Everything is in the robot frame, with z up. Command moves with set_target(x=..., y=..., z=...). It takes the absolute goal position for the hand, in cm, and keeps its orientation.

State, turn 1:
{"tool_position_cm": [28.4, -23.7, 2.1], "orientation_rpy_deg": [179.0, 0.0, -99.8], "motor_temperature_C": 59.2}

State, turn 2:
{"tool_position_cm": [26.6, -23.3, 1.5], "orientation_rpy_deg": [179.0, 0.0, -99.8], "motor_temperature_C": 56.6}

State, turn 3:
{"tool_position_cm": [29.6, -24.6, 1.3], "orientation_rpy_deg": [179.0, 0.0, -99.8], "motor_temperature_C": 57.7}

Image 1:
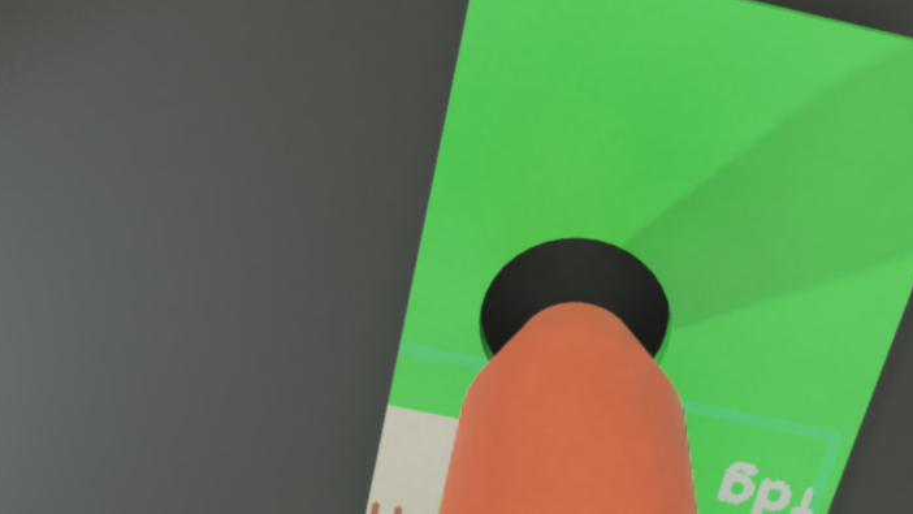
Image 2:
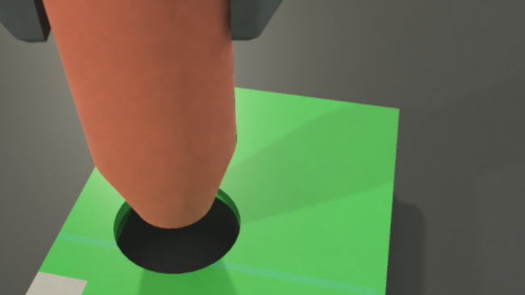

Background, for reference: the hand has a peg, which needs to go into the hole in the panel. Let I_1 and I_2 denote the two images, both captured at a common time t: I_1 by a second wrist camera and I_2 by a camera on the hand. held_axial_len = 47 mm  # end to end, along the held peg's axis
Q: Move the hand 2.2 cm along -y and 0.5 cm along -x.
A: set_target(x=29.1, y=-26.8, z=1.3)

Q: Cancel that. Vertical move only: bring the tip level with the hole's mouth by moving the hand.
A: set_target(x=29.6, y=-24.6, z=0.6)

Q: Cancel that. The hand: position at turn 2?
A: [26.6, -23.3, 1.5]
